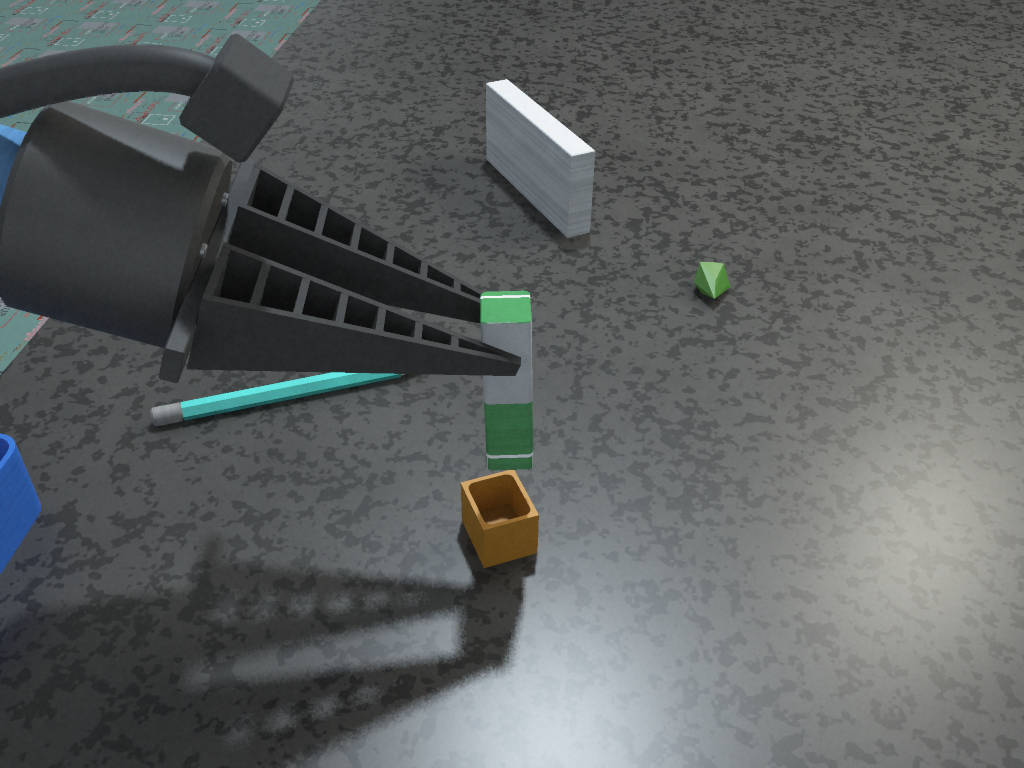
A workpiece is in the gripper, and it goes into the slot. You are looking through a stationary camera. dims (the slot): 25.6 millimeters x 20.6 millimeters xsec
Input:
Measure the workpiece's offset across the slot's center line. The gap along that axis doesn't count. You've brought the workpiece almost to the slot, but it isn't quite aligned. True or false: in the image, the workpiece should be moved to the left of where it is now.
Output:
True
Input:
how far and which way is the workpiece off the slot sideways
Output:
4.3 mm right
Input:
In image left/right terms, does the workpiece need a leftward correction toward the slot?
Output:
Yes
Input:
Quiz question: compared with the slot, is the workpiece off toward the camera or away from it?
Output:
Away from it
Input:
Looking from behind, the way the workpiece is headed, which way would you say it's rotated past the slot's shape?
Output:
Clockwise.
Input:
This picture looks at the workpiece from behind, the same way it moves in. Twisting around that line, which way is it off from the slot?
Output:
Clockwise.
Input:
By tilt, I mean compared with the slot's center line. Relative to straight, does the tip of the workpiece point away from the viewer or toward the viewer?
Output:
toward
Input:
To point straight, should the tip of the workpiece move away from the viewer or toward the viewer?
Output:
away
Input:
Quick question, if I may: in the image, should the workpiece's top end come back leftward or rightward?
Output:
It should come back 1.6° rightward.
